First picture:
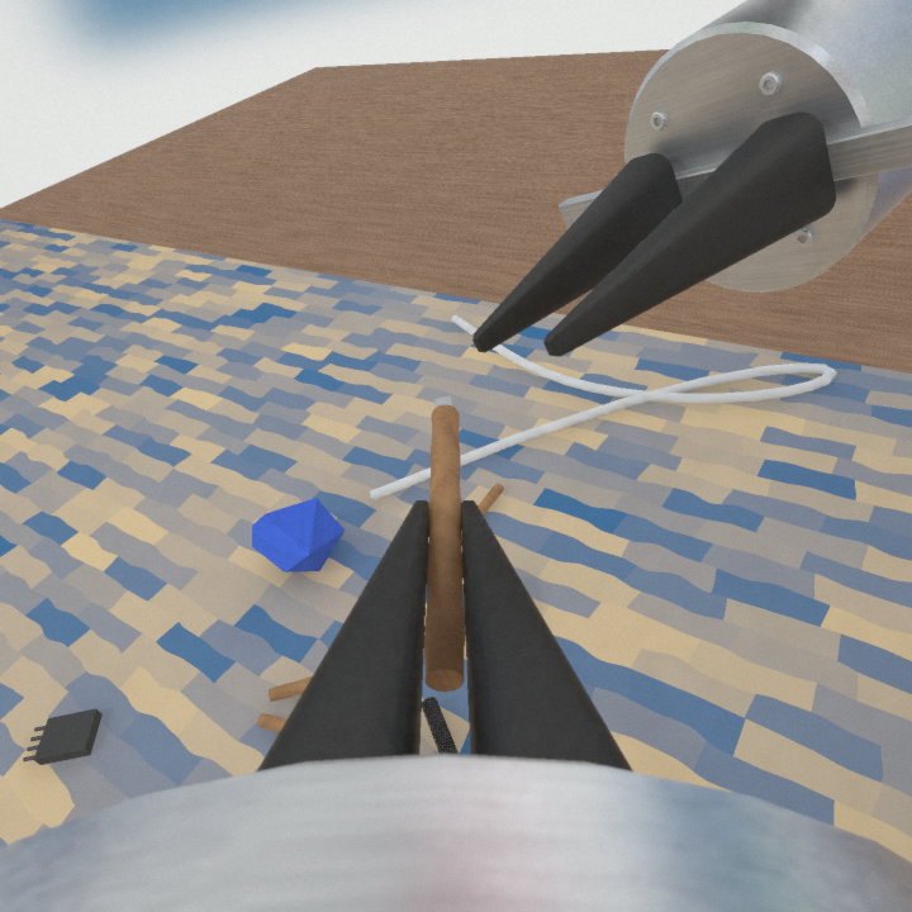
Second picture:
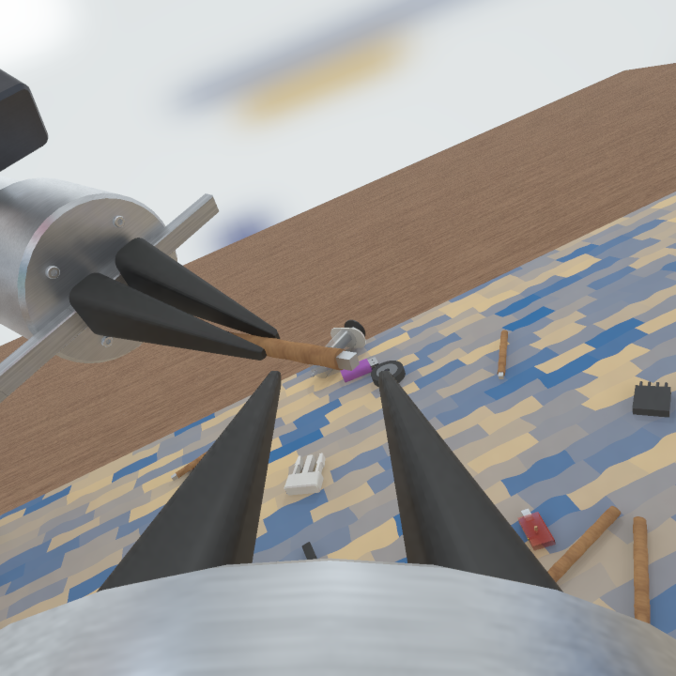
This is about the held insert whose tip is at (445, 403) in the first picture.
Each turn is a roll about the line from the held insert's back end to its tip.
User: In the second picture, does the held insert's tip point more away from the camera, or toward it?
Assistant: toward

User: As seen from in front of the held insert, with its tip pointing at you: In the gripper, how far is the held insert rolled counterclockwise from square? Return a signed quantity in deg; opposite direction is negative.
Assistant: -15
